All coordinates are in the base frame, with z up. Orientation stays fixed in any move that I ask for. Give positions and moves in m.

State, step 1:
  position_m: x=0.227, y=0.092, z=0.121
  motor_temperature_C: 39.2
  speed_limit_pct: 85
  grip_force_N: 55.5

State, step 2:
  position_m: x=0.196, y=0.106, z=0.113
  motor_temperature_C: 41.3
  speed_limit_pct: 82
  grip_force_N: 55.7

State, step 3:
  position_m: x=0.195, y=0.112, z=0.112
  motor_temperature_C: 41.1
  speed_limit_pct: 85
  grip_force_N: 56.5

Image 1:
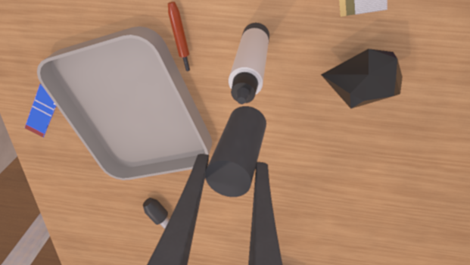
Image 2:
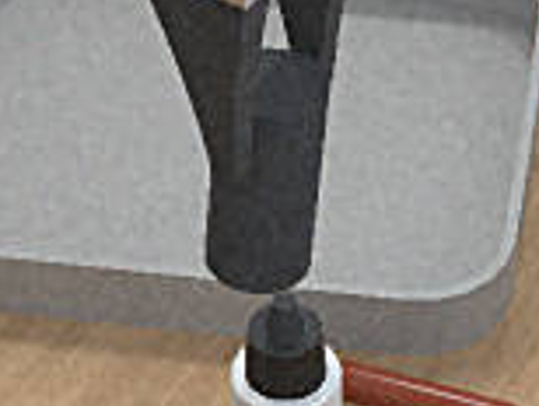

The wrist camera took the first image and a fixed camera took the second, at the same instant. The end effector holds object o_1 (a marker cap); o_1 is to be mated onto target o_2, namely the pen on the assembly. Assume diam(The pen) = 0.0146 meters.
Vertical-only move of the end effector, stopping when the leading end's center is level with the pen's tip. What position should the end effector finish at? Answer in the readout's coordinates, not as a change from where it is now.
x=0.195, y=0.112, z=0.098

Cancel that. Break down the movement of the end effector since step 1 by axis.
x=-0.032, y=0.020, z=-0.009

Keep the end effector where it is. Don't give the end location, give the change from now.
x=0.000, y=0.000, z=0.000
